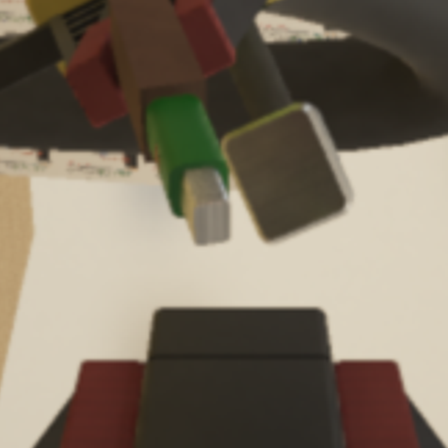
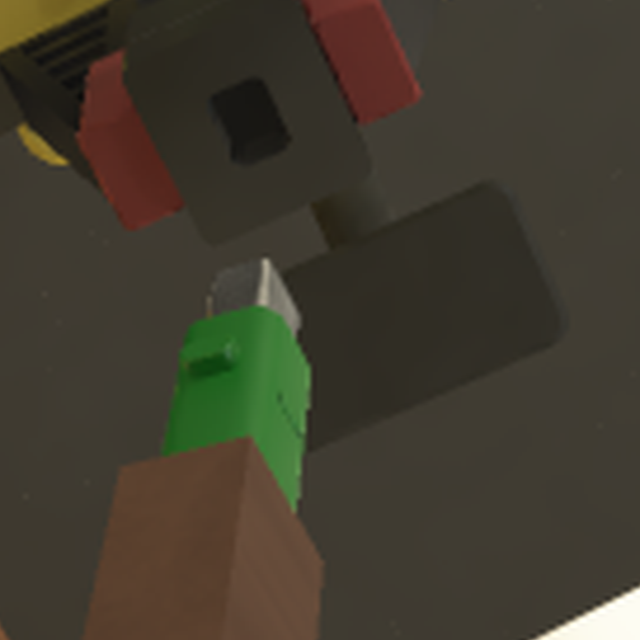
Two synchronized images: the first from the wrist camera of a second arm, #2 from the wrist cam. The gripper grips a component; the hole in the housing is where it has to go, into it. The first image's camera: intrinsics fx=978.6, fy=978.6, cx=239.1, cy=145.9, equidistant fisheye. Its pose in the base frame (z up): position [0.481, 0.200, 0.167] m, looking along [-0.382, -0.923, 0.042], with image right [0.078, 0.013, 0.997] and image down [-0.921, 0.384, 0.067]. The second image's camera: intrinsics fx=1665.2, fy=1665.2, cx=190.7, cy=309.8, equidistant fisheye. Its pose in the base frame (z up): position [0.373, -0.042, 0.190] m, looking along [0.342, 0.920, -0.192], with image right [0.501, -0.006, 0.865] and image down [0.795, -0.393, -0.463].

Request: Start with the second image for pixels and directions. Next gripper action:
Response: Swing the component's tail end 11° right and 15° to the near side, pivoting on its tip. Shift the component 1.7 mm right and 6.9 mm to the near side. Then slide it straight in.
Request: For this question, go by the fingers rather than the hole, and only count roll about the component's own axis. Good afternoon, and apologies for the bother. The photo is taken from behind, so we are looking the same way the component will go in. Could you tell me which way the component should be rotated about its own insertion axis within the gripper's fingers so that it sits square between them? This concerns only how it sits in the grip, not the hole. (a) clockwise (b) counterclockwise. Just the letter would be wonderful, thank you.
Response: a
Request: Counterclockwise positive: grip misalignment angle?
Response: +25°
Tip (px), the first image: [212, 224]
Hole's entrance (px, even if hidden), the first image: [239, 385]
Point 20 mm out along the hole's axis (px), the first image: [239, 292]
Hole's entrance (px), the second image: [248, 122]
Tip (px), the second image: [257, 295]
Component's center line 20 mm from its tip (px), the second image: [232, 462]
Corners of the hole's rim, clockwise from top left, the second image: [201, 99], [260, 72], [295, 145], [237, 172]
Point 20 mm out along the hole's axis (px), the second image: [260, 188]
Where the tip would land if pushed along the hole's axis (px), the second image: [242, 191]
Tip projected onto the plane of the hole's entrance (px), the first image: [206, 339]
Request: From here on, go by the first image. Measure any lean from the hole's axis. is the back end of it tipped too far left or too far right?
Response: left
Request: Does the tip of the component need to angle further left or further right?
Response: Further left
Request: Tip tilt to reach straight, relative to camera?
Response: 11° toward the camera.
